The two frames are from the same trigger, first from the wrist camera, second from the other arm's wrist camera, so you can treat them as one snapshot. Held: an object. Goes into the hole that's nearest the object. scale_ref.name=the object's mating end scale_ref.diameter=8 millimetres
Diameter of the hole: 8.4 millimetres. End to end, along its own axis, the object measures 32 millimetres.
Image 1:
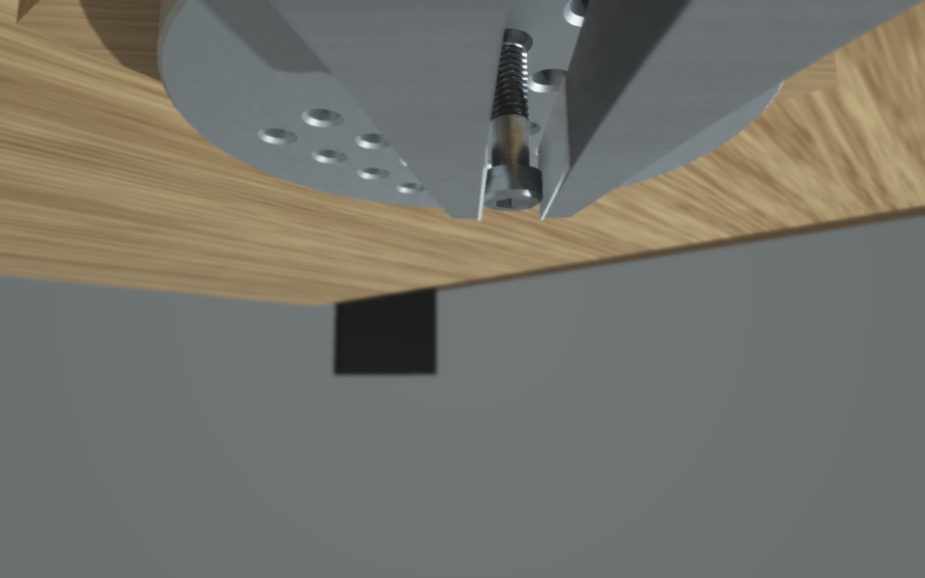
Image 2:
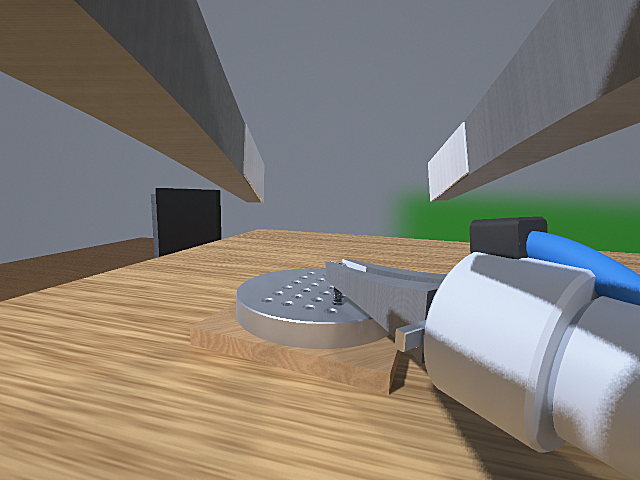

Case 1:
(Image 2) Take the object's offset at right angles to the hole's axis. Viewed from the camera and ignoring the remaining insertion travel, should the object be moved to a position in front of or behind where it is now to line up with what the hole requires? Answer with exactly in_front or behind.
in_front
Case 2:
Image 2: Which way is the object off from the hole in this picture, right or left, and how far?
Left, 0.9 mm
